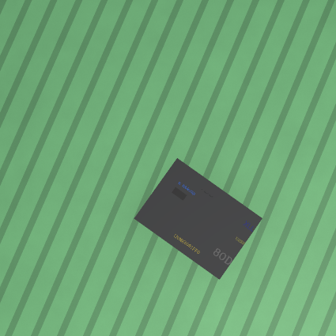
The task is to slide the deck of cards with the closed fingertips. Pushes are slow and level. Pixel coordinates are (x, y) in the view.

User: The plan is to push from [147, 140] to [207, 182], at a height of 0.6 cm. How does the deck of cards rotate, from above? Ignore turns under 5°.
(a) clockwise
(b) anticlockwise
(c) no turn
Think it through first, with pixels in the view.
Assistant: In the view, it goes mostly right.
The center of mass is at [198, 217].
The push's line passes above the center of mass.
Pushing right, above the center of mass, turns it clockwise.
Answer: a
